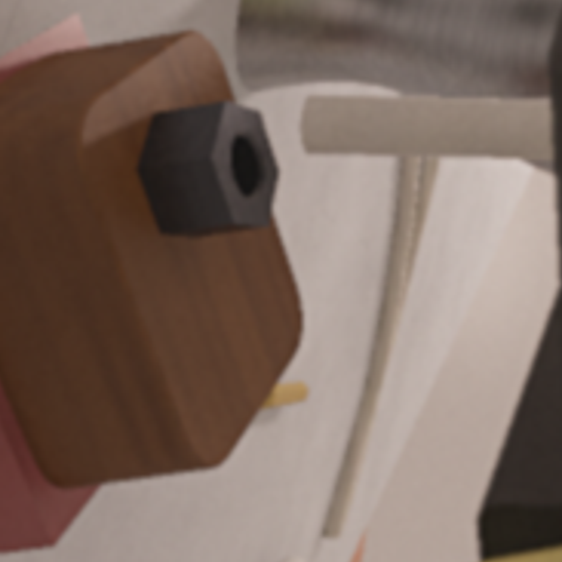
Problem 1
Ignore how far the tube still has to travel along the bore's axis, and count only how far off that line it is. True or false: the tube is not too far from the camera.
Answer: False
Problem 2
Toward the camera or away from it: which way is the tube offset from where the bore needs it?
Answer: Away
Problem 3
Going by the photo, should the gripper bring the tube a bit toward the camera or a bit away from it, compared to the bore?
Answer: A bit toward the camera, 3 mm.
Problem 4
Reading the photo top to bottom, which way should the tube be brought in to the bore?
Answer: Toward the bottom
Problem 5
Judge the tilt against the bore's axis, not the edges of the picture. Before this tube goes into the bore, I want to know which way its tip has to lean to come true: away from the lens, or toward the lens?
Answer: Away from the lens
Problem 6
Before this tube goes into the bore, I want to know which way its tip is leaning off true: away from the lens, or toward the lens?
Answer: Toward the lens
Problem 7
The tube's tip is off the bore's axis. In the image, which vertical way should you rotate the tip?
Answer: Down
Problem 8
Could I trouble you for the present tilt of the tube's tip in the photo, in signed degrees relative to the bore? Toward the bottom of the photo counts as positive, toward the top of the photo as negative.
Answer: -10°
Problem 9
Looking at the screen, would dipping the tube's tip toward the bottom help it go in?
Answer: Yes
